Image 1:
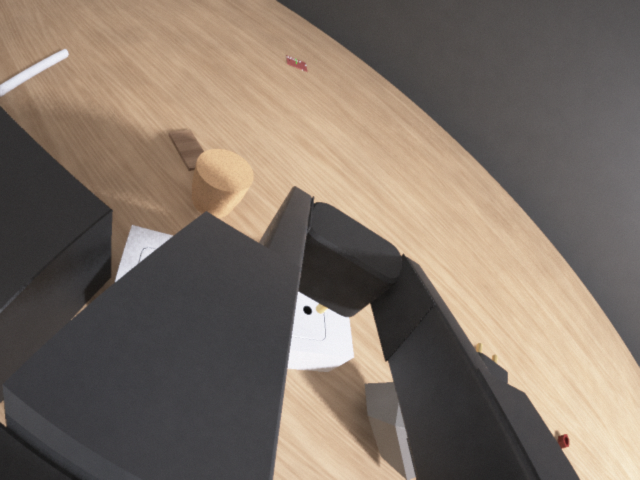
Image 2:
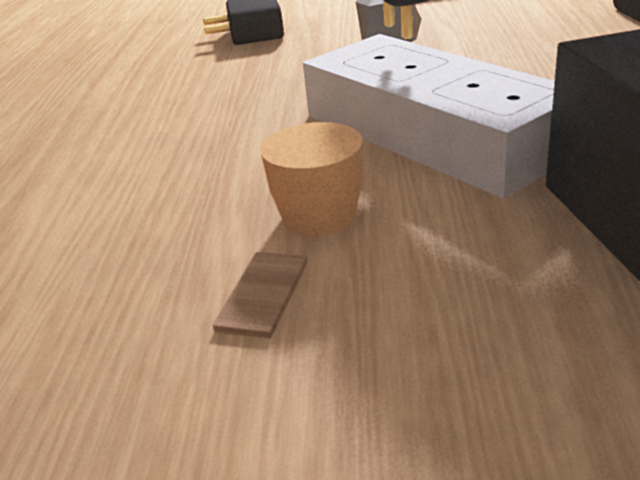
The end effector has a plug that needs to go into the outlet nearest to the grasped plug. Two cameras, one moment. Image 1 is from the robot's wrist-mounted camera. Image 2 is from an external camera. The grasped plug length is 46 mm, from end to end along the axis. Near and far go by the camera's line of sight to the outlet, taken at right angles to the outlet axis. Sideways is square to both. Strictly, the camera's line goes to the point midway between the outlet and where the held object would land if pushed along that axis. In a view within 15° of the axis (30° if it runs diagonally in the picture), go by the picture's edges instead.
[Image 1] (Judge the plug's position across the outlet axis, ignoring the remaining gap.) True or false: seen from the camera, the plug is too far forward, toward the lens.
True
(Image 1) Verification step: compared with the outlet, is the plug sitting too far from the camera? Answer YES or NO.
NO
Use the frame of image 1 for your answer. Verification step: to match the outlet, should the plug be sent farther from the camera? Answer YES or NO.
YES
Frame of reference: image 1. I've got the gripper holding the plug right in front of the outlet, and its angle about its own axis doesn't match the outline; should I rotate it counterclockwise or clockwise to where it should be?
Rotate it 21.4° counterclockwise.
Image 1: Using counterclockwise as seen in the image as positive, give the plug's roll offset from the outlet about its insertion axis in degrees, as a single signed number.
-21.4
